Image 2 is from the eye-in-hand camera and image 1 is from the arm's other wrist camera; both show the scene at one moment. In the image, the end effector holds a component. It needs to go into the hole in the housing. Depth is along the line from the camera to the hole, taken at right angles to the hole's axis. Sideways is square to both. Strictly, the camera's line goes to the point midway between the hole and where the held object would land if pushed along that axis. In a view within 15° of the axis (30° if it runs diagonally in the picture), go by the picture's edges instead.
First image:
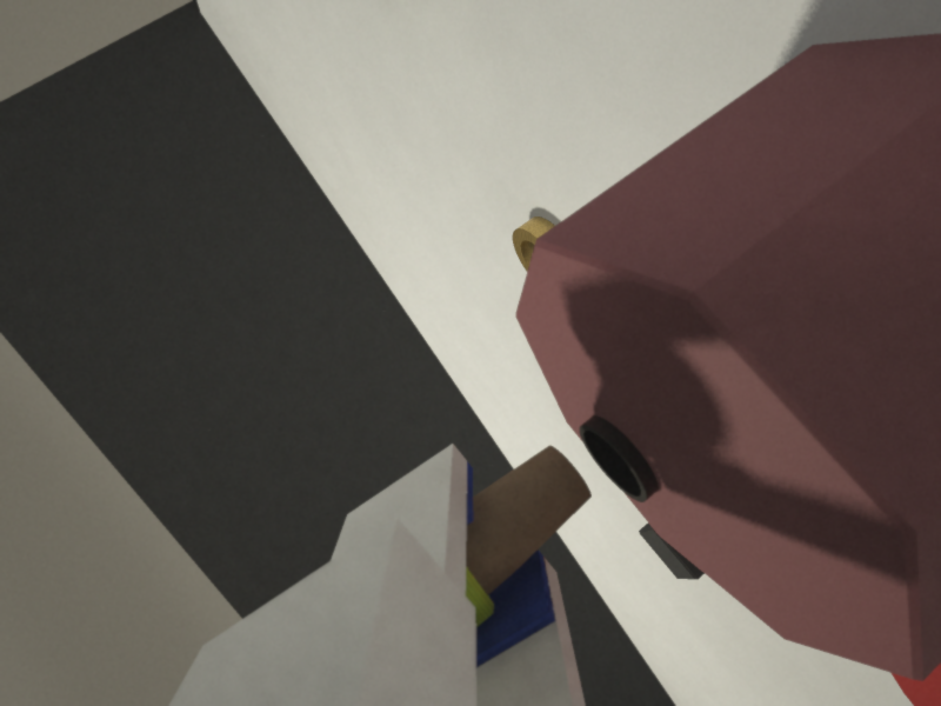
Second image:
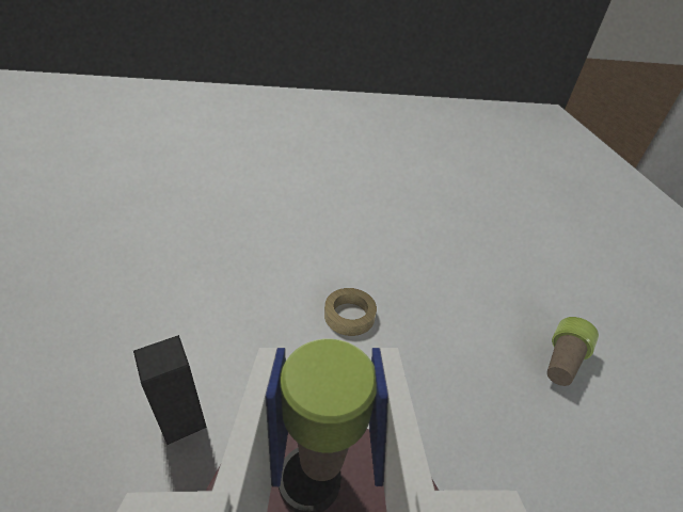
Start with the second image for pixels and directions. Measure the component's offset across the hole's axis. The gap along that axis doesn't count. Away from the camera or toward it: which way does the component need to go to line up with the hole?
toward
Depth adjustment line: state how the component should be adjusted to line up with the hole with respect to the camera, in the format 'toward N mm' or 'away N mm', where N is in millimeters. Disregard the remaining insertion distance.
toward 2.1 mm
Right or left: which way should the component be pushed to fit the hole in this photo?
It should be pushed to the left.
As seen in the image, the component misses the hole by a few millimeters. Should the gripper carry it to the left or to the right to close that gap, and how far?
To the left, 2.9 mm
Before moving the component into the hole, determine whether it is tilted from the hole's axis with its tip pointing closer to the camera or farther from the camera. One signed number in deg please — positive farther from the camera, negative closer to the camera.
0
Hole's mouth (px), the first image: (611, 463)
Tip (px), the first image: (569, 471)
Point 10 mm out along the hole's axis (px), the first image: (570, 497)
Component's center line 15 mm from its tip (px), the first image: (505, 523)
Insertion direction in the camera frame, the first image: [0.79, -0.58, 0.20]
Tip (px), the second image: (321, 457)
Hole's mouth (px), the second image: (309, 476)
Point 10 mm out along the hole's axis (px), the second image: (310, 460)
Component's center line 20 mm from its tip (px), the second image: (325, 420)
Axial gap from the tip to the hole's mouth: 7.0 mm
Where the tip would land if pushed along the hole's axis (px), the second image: (320, 468)
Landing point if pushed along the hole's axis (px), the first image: (597, 448)
